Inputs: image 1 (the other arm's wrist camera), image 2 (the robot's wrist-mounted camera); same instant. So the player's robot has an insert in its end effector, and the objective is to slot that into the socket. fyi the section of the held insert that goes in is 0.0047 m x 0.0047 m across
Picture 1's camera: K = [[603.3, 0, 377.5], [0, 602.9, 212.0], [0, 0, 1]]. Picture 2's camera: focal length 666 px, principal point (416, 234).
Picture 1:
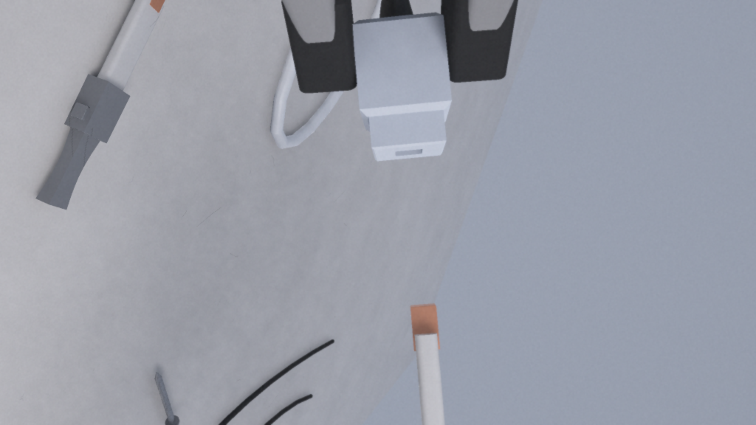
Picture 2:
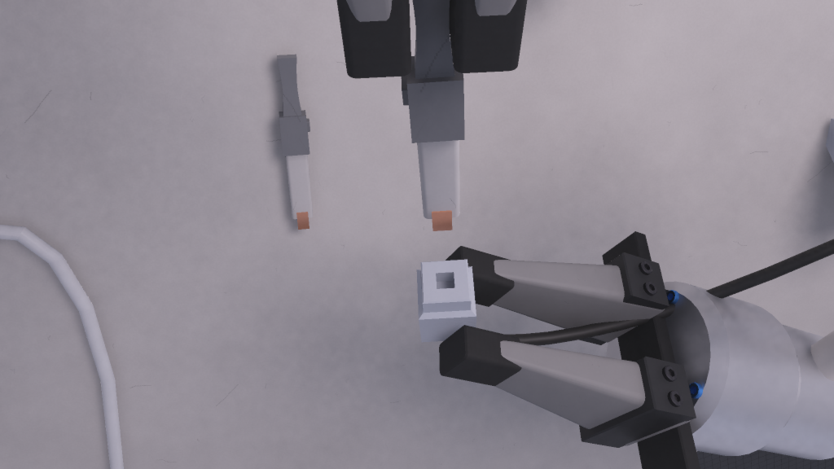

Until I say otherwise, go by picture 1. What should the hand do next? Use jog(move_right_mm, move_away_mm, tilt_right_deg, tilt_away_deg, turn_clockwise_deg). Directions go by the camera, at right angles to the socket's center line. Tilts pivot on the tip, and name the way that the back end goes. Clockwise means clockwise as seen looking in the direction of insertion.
jog(0.0, -0.1, 0, 0, 0)
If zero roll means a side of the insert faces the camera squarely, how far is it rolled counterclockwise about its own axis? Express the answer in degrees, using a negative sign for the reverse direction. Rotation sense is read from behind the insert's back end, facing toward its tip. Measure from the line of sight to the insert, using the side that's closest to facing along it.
-1
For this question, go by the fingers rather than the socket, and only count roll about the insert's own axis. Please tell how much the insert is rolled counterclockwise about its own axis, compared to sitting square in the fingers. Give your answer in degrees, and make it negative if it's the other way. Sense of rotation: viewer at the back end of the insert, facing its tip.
-1
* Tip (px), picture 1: (422, 305)
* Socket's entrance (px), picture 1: (408, 152)
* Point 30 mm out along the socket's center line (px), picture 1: (423, 310)
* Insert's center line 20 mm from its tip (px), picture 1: (432, 414)
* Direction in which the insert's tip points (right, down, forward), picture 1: [-0.08, -0.99, 0.08]
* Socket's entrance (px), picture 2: (445, 280)
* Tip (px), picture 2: (442, 223)
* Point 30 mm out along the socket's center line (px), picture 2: (442, 220)
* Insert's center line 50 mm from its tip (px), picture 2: (434, 69)
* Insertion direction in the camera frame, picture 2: [0.06, 0.55, 0.84]
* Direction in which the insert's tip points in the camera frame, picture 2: [0.06, 0.55, 0.83]
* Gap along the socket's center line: 28.9 mm
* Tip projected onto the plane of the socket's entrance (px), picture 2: (444, 280)
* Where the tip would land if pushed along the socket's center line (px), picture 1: (408, 152)
